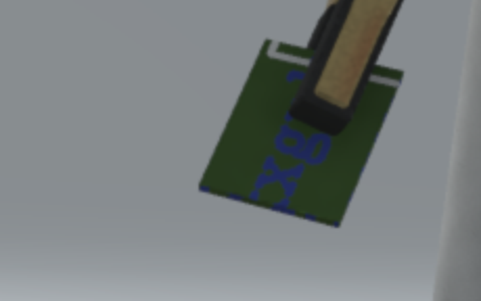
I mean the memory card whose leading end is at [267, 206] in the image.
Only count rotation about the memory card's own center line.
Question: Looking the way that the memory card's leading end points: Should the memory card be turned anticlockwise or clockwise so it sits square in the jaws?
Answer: Anticlockwise

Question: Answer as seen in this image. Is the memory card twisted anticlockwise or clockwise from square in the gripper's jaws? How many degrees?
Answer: Anticlockwise, 19.5°
